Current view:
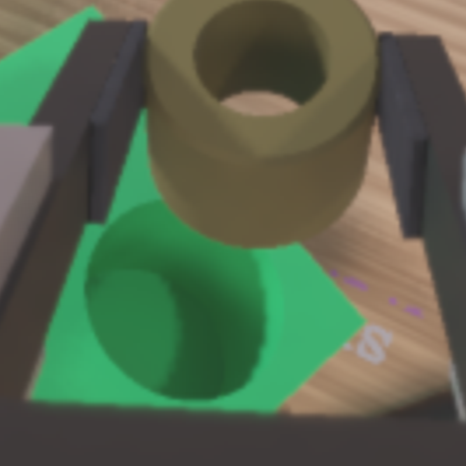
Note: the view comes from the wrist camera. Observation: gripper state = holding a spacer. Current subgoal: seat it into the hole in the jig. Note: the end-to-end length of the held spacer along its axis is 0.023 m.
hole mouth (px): [186, 295]
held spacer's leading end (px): [258, 146]
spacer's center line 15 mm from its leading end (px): [260, 88]
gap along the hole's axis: 31.1 mm
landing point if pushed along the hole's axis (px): [188, 239]
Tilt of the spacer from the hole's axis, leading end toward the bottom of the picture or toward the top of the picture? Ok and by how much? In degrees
1° down
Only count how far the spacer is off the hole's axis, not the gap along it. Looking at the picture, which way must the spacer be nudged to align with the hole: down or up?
Down
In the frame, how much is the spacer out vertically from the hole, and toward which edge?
8.9 mm, toward the top edge
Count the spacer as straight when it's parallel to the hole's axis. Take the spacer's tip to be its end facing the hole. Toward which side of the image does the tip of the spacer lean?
Right
